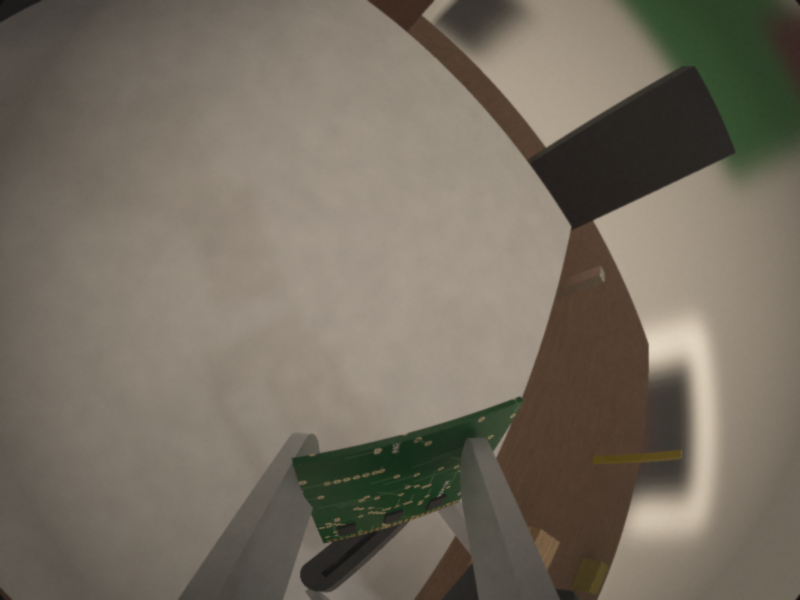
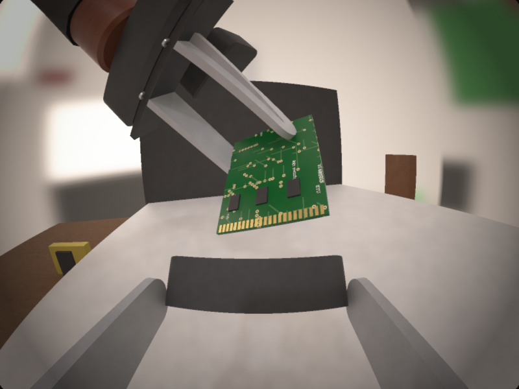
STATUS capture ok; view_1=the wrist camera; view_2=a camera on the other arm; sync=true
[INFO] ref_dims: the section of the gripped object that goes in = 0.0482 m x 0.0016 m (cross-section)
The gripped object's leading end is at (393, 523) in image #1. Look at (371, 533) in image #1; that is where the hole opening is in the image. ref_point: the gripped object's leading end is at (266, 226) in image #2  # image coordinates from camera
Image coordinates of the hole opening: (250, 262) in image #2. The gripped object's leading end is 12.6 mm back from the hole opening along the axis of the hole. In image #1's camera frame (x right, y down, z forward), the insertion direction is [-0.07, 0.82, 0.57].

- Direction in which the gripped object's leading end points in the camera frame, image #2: [-0.07, 0.82, -0.56]
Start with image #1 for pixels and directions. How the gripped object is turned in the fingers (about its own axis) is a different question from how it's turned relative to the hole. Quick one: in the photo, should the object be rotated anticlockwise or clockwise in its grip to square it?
It should be rotated clockwise in its grip.
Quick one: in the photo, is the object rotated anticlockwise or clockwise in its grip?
It's rotated anticlockwise in its grip.
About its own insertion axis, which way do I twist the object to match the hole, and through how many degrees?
Counterclockwise, through 27 degrees.
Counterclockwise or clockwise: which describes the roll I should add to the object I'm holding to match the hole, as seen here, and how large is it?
Counterclockwise, 27°.
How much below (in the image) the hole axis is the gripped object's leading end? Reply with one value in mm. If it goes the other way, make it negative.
-1.5
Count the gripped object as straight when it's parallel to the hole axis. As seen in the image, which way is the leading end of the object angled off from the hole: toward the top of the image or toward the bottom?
bottom
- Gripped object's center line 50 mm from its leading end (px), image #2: (270, 139)
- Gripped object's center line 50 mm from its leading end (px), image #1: (417, 455)
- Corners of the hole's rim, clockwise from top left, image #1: (320, 573), (412, 489), (417, 493), (325, 577)
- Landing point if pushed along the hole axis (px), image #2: (266, 258)
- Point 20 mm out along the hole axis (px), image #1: (371, 522)
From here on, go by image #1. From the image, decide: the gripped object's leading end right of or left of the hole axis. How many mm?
Right, 7.2 mm
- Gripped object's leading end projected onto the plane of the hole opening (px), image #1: (391, 530)
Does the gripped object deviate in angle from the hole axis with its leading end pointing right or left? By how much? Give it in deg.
Left, 2°
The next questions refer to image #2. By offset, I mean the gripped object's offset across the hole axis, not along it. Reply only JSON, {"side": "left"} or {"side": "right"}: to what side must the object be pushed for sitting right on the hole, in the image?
{"side": "left"}
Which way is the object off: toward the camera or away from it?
Toward the camera, 4.6 mm.
